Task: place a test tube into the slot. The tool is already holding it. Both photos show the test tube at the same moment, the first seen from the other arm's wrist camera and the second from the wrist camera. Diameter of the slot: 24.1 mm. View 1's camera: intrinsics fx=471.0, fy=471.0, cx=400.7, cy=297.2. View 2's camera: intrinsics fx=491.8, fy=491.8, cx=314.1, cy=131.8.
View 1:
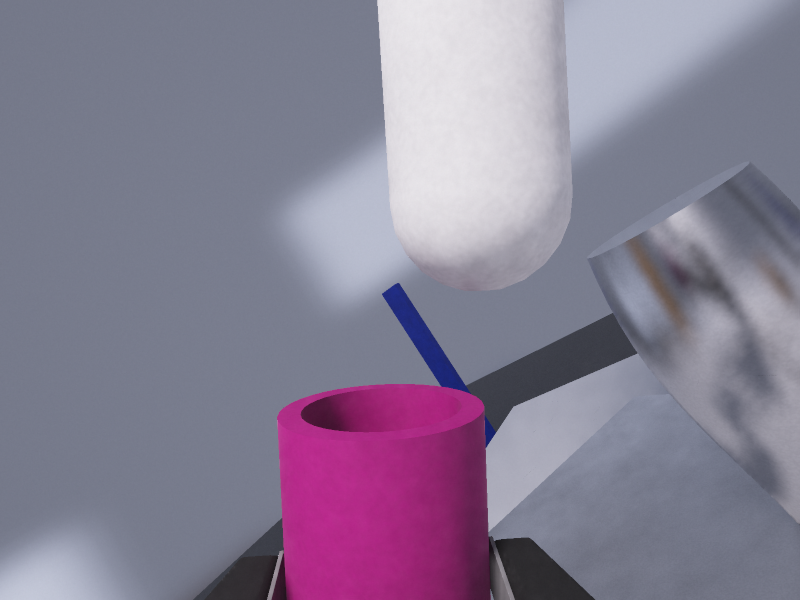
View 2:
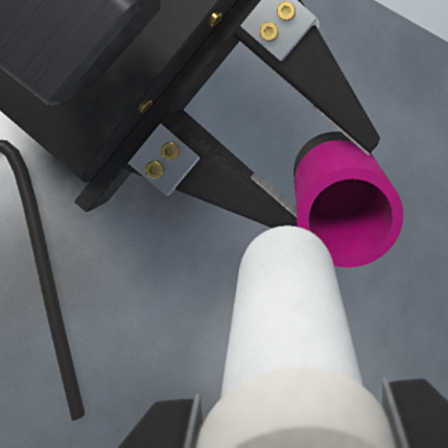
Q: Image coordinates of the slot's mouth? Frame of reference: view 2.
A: (350, 218)

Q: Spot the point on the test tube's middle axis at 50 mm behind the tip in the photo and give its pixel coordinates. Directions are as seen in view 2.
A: (293, 402)

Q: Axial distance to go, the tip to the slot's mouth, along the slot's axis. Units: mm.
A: 17.4 mm

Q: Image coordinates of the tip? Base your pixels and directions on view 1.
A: (483, 290)

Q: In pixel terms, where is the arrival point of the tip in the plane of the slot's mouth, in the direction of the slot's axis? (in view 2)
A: (285, 224)

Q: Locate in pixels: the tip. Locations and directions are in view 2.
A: (285, 252)

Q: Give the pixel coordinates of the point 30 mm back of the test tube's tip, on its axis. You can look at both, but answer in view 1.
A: (469, 42)

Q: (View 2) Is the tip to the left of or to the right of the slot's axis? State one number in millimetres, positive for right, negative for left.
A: -18.6

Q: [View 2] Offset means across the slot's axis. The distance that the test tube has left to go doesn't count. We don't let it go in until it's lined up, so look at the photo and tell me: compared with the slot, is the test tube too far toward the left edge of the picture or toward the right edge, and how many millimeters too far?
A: Toward the left edge, 18.6 mm

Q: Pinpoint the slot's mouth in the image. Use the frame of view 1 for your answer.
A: (381, 406)

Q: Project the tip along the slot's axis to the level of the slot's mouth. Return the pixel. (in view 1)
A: (488, 429)

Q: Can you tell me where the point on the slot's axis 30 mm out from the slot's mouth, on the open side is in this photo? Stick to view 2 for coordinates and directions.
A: (369, 271)

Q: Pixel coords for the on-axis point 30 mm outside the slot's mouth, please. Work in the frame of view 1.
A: (373, 207)

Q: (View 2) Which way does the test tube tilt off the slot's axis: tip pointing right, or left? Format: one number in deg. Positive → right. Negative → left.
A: -1

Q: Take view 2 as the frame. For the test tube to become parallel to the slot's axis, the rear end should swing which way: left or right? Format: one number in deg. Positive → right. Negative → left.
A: -1

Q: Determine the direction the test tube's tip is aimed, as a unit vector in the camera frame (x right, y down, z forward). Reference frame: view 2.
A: [-0.08, -0.21, 0.97]

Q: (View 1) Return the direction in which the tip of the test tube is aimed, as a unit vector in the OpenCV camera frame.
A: [0.06, 1.00, 0.04]

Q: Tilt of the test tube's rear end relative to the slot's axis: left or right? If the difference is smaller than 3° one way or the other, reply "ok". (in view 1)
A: ok
